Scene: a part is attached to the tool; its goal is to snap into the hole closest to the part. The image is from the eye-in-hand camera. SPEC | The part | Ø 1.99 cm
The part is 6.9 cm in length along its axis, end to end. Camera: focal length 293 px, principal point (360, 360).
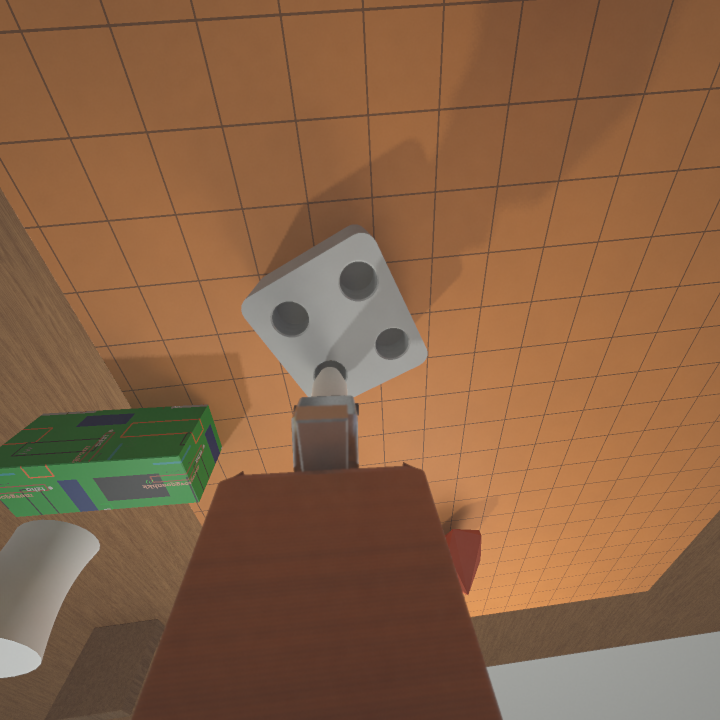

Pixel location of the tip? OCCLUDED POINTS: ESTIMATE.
(329, 375)
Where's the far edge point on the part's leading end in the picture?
(329, 383)
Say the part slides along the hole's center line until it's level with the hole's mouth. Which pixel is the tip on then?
(329, 373)
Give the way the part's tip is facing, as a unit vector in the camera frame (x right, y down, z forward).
[-0.08, -0.53, 0.84]
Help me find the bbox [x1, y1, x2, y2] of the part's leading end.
[319, 366, 340, 383]
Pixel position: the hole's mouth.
(330, 375)
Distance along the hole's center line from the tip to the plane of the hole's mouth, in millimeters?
2.0 mm
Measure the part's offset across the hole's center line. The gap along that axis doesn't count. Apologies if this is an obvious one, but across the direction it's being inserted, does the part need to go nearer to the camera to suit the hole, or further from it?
further
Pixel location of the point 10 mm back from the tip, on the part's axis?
(329, 385)
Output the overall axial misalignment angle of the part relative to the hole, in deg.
2
